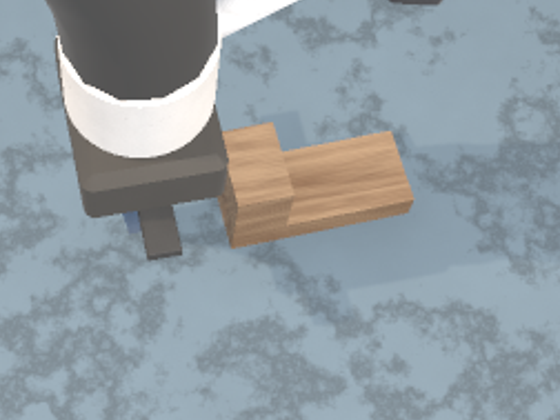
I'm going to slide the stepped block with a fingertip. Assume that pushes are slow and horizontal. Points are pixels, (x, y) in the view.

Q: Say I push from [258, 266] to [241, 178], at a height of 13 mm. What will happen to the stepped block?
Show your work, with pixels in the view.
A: In the view, it goes mostly up.
The center of mass is at [289, 185]. Projected to the push's height, it's at [288, 189].
The push's line passes left of the center of mass.
Pushing up, left of the center of mass, turns it clockwise.
Answer: It slides, and turns clockwise by about 40° (seen from above).
